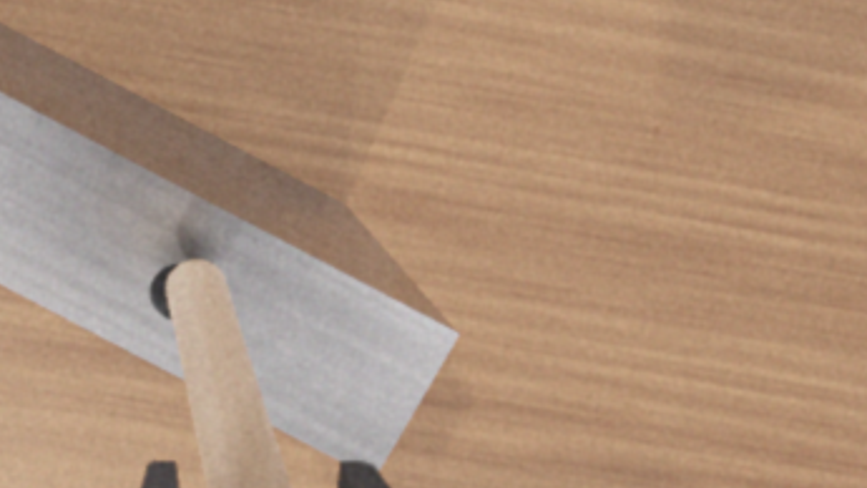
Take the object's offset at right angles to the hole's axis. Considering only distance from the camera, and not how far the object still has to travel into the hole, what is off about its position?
It is too close to the camera
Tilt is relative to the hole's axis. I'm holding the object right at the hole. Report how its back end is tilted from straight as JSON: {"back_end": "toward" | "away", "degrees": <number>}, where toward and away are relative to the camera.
{"back_end": "away", "degrees": 7}
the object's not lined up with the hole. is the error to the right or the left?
to the right
